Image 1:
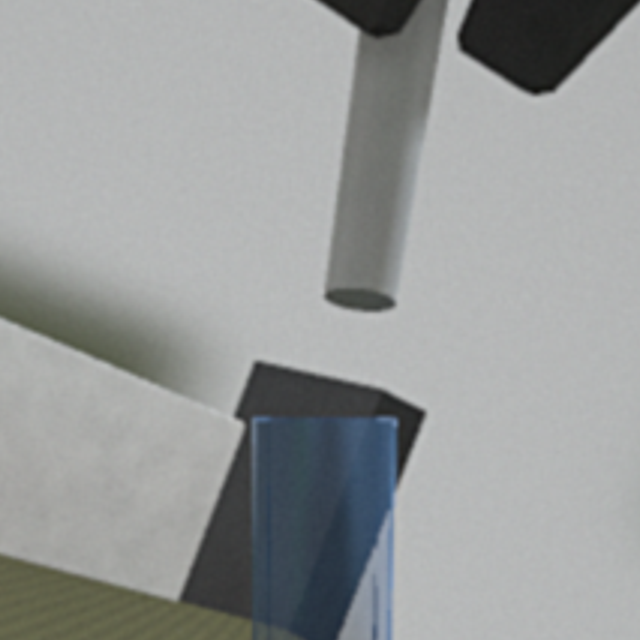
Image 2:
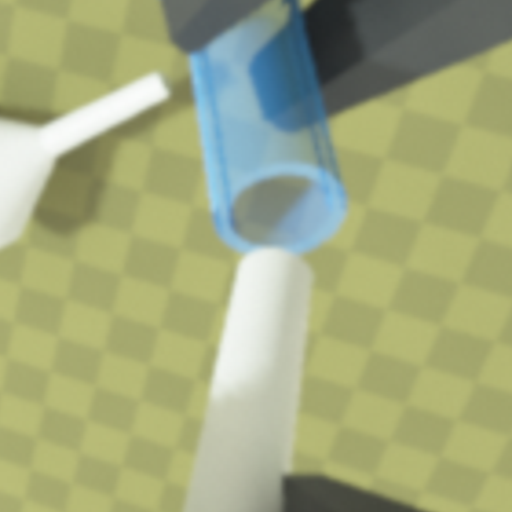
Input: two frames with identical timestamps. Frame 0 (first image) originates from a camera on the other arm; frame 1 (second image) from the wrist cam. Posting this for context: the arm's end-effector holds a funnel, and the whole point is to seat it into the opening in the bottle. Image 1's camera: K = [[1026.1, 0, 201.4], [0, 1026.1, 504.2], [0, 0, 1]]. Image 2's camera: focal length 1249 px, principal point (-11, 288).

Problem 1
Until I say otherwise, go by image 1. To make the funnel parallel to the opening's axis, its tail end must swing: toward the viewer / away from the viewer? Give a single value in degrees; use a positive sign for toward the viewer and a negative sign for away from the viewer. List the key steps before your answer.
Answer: If it were straight, the funnel would be seen about 96° from end-on
It's seen about 108° from end-on
Its tail end leans 108 - 96 = 12° away from the viewer, so its leading end points toward the viewer
=> 12
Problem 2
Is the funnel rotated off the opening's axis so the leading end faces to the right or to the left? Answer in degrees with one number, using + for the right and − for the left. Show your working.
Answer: Leading end at (359, 300)
20 mm back along its center line: (393, 80)
If it were straight, that would be at (363, 57)
The difference has a component of 31.8 px to the right
At about 11.87 px/mm, that's 31.8 / 11.87 = 2.7 mm
Its tail end leans asin(2.7 / 20) = 8° that way, so its leading end points to the left
=> -8
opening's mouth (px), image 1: (323, 418)
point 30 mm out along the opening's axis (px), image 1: (328, 59)
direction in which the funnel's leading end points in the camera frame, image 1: [-0.16, 0.98, -0.10]
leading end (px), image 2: (275, 274)
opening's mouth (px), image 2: (279, 212)
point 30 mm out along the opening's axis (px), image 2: (332, 477)
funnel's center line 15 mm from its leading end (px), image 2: (252, 409)
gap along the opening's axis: 10.1 mm
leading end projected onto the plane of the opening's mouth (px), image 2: (261, 195)
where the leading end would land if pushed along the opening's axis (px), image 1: (357, 418)
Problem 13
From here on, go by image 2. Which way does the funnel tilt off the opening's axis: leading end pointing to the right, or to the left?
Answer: right
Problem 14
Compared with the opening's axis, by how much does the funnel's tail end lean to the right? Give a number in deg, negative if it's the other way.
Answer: -14
